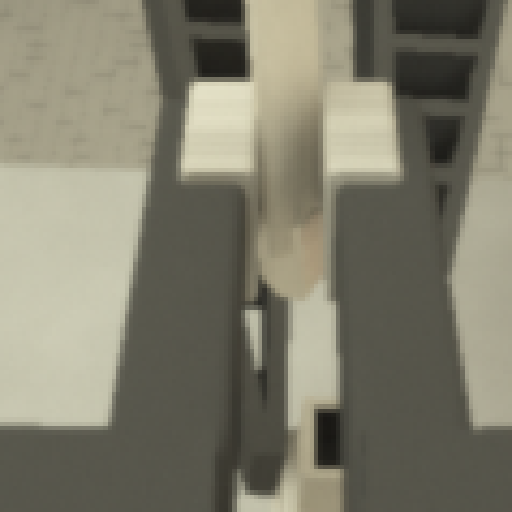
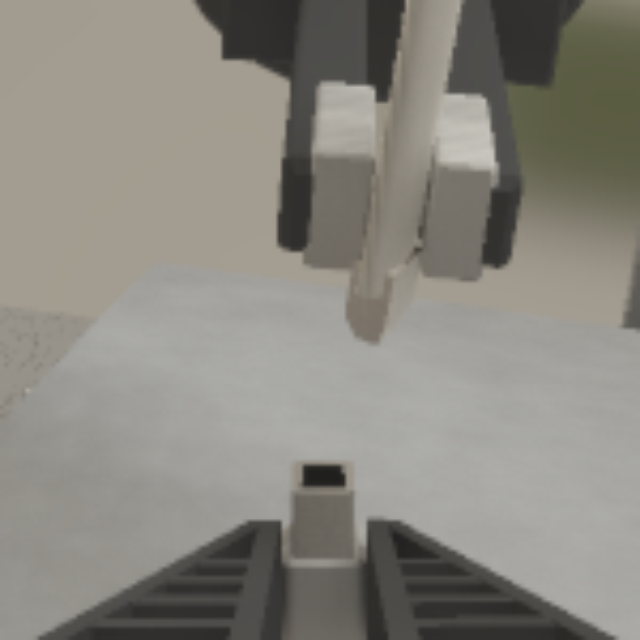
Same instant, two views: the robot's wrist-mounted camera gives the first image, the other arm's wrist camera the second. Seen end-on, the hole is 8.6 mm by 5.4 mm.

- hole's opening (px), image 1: [337, 437]
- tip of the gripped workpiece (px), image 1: [300, 287]
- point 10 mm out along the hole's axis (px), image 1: [347, 391]
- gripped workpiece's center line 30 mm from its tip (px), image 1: [285, 43]
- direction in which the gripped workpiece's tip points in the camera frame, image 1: [0.07, 0.89, 0.44]
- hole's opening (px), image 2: [323, 476]
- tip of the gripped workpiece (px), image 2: [374, 333]
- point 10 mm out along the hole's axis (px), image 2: [323, 401]
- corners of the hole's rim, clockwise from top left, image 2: [302, 464], [344, 464], [345, 488], [301, 488]
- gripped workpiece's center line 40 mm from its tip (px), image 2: [431, 20]
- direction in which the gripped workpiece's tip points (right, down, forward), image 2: [-0.14, 0.81, 0.57]
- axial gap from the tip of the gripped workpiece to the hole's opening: 2.05 cm
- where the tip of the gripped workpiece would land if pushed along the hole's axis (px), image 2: [373, 494]
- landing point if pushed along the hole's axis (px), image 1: [285, 388]

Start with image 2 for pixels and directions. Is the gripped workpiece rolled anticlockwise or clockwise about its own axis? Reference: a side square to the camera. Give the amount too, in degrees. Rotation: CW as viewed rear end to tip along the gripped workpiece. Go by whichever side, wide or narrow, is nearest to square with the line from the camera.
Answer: Unclear from this view: probably between 23° clockwise and 6° anticlockwise. I'd look again from closer, or from another side.

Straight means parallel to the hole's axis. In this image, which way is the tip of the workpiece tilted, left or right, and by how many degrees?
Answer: Left, 8 degrees

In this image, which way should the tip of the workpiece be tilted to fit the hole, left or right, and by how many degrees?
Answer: Right, 8 degrees

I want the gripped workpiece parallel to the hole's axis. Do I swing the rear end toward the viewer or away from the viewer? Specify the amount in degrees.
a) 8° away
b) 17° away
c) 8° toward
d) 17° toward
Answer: b

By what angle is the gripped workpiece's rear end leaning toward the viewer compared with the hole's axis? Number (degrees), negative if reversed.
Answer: 17

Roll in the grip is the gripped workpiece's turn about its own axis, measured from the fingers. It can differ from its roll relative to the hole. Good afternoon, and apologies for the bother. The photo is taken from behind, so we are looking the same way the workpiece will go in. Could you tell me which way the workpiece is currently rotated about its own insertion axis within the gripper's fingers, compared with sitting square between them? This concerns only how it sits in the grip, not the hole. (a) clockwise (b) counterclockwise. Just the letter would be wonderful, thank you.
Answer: a

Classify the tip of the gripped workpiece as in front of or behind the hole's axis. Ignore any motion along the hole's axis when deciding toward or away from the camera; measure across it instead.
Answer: in front

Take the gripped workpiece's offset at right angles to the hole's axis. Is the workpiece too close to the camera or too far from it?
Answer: Too close

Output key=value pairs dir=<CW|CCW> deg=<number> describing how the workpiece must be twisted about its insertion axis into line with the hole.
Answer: dir=CCW deg=25

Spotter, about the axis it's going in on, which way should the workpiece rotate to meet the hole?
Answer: Counterclockwise

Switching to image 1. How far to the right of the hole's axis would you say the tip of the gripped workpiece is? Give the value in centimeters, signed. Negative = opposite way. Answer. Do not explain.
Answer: -0.71

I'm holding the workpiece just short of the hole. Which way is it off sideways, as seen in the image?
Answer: Left.
